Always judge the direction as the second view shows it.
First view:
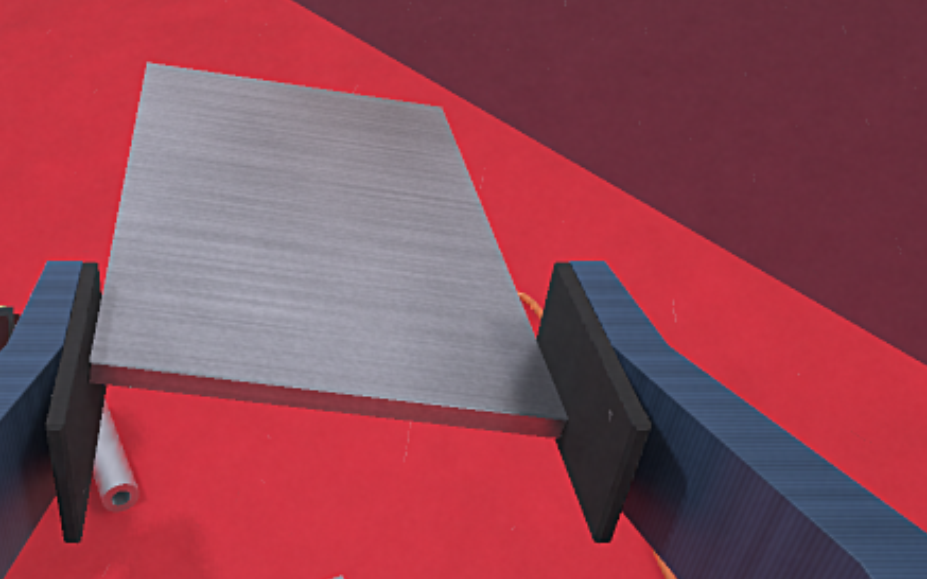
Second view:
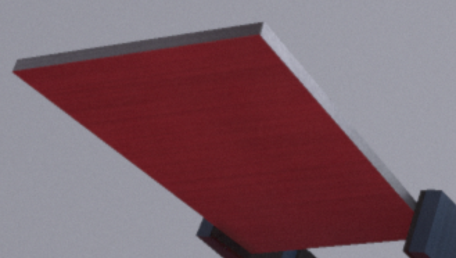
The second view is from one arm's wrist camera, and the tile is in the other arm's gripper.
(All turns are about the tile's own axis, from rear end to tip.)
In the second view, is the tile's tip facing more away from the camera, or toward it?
toward
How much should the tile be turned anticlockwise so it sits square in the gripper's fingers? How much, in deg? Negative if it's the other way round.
-9
